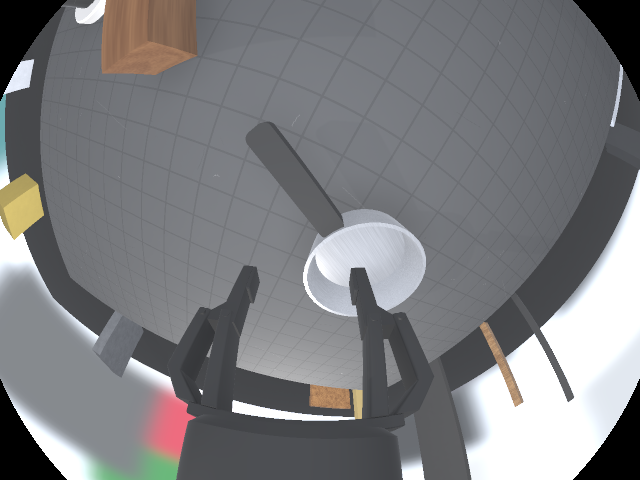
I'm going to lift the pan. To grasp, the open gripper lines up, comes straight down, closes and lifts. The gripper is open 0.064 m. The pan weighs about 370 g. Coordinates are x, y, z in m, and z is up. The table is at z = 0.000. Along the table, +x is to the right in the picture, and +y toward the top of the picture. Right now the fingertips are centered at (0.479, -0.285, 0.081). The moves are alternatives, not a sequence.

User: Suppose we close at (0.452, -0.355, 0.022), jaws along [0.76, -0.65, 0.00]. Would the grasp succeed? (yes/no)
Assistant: no

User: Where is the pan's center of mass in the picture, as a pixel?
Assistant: (359, 256)

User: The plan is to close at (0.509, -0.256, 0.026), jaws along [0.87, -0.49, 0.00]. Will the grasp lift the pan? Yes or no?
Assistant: No

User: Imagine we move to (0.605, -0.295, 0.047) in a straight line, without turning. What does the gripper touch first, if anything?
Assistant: Nothing
